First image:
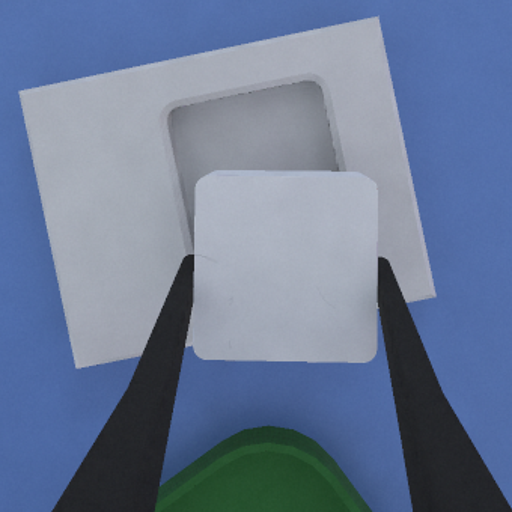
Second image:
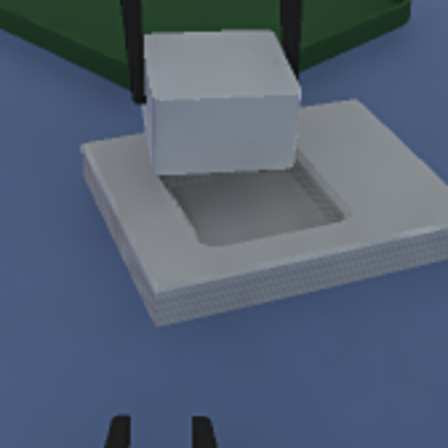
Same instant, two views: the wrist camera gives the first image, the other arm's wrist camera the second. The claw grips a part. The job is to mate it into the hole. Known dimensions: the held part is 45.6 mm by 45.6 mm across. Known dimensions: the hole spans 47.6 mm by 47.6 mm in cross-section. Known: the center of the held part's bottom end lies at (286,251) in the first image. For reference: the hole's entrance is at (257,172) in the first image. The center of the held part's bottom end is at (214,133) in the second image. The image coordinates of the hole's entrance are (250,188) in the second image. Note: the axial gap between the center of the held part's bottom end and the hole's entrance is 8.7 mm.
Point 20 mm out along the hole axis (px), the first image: (254,179)
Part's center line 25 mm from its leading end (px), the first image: (285,266)
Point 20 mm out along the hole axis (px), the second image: (253,135)
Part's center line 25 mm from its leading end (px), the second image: (217,68)
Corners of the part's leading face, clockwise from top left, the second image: (140,103), (267,97), (296,168), (153,176)
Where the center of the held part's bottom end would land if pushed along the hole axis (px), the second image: (213,155)
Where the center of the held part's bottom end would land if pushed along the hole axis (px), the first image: (286,245)
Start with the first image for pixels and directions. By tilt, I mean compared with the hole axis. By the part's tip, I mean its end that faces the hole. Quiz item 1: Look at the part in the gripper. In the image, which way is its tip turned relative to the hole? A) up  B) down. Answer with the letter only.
B
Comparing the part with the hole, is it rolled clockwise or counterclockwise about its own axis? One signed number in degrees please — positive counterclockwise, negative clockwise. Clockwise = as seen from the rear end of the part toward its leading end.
-12
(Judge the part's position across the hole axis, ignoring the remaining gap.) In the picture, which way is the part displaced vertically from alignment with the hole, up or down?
Down
